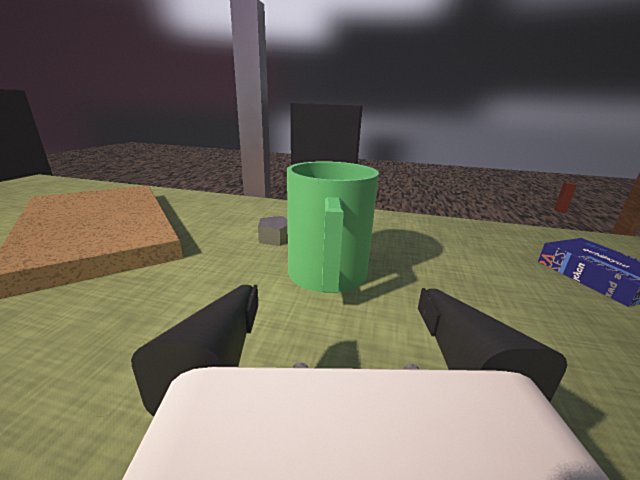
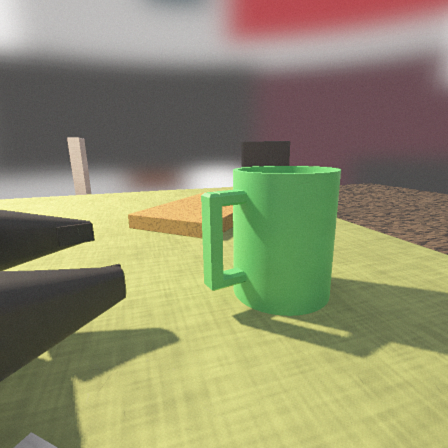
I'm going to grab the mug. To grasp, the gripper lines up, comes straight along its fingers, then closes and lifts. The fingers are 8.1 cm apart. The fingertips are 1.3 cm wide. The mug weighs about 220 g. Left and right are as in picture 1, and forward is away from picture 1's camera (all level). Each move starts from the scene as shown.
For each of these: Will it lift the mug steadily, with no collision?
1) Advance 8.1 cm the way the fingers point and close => Yes.
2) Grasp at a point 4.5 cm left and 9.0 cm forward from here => No.
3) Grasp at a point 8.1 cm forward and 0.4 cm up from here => Yes.
